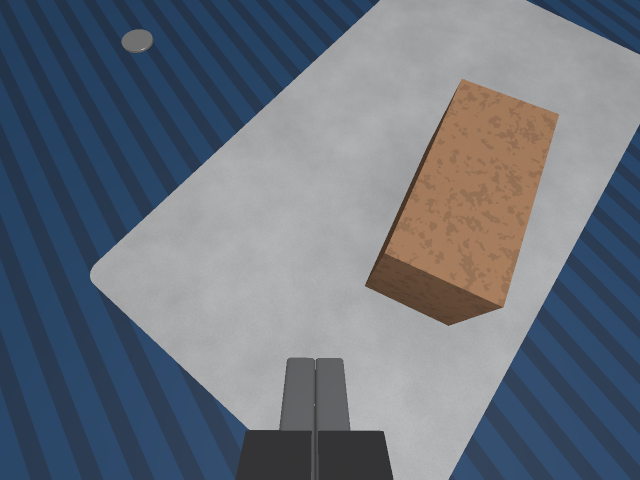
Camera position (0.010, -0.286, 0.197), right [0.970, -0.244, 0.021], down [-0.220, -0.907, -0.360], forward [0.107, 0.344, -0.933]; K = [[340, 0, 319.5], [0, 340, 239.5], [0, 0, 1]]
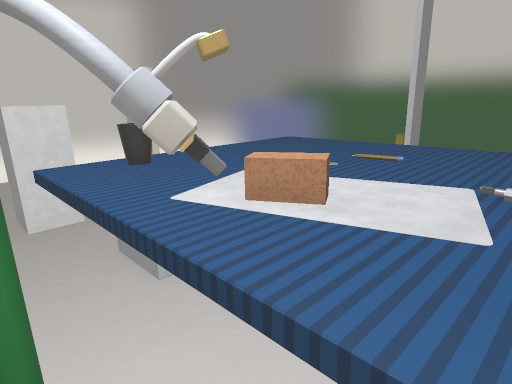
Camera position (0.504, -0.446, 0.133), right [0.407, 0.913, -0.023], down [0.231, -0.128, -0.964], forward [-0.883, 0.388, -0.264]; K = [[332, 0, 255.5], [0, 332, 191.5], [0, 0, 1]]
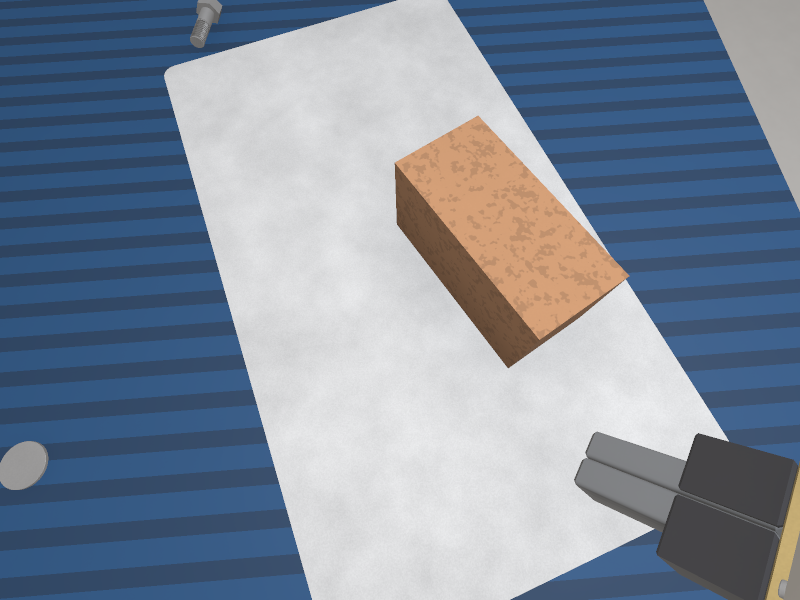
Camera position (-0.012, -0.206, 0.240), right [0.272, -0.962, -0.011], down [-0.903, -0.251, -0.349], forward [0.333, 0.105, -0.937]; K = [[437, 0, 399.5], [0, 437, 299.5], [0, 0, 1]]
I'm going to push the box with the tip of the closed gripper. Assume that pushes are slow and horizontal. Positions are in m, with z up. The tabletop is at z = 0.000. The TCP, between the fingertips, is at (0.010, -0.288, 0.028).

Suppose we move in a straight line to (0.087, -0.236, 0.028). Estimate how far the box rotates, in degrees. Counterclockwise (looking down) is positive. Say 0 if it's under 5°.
0
